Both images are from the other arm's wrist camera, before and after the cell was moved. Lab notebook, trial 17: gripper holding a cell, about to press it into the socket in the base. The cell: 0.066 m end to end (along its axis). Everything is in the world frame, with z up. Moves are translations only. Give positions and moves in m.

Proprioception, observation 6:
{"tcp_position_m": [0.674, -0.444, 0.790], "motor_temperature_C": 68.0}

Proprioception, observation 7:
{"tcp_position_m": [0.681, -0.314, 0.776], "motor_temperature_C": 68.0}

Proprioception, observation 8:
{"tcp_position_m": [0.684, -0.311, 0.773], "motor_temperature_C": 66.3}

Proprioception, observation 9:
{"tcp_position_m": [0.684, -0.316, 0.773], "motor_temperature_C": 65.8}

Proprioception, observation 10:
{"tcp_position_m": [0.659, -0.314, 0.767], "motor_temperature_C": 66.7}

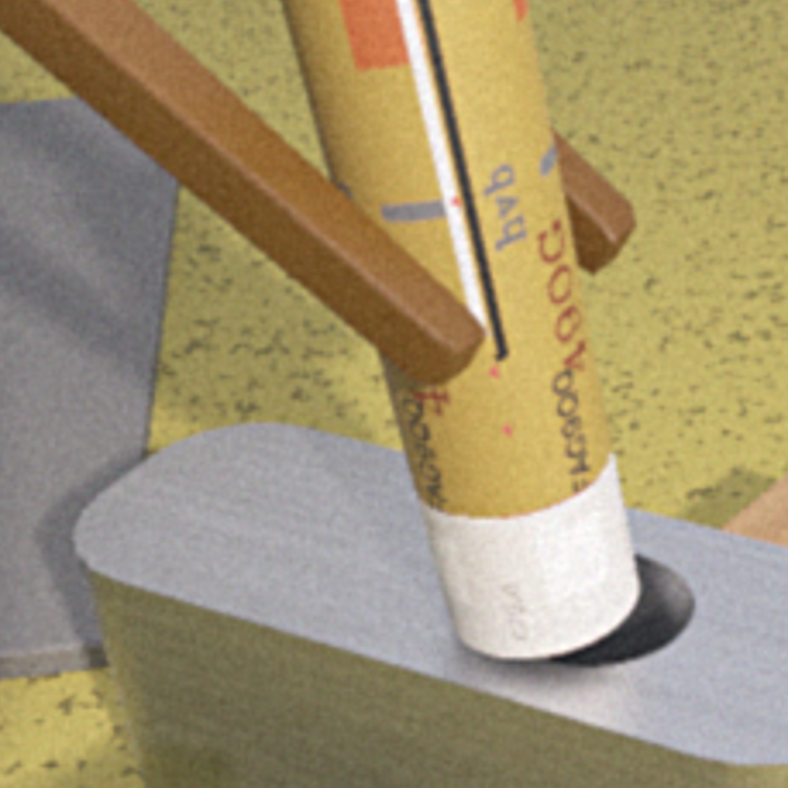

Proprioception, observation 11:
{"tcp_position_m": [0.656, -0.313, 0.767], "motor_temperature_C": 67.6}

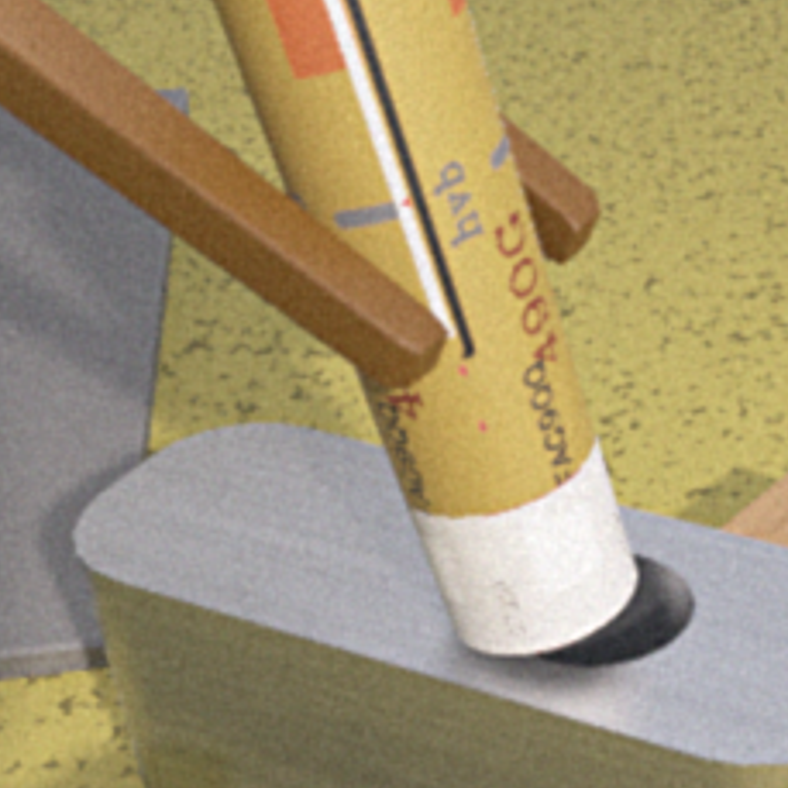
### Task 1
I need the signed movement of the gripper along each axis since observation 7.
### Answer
[-0.025, 0.001, -0.009]
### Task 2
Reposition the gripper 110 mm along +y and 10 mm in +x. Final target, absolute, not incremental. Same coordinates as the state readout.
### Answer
[0.666, -0.203, 0.767]
